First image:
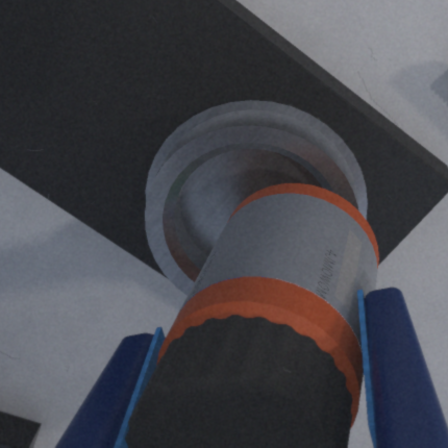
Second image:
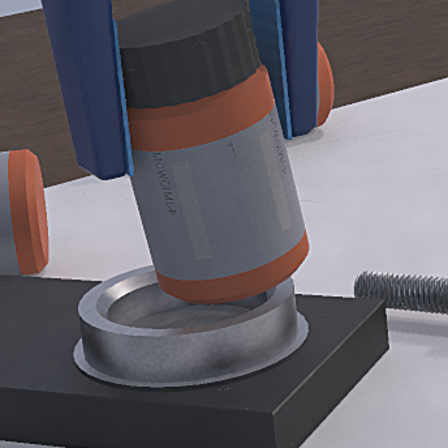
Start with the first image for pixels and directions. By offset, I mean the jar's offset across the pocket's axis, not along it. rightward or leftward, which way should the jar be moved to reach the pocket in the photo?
leftward
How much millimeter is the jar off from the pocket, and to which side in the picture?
10.2 mm to the right
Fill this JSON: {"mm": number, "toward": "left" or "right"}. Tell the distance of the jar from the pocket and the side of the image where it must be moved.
{"mm": 10.2, "toward": "left"}
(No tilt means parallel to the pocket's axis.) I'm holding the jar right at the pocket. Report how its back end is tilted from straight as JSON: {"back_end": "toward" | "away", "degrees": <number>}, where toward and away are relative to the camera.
{"back_end": "away", "degrees": 4}
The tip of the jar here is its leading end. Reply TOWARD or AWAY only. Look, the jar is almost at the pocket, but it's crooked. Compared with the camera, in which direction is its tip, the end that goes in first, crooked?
TOWARD
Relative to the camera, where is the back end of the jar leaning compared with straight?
Away from the camera
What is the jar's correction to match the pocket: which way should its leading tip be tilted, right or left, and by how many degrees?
Left, 8 degrees
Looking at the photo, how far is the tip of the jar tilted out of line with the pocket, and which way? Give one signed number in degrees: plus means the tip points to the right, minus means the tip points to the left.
8°
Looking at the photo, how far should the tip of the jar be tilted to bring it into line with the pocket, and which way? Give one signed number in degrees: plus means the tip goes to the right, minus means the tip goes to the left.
-8°
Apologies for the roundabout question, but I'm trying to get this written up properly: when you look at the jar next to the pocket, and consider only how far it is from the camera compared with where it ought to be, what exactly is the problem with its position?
It's too far from the camera
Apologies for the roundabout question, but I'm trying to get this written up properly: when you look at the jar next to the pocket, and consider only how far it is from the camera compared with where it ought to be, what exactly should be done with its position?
Move it closer to the camera
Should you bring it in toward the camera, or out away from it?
In toward the camera
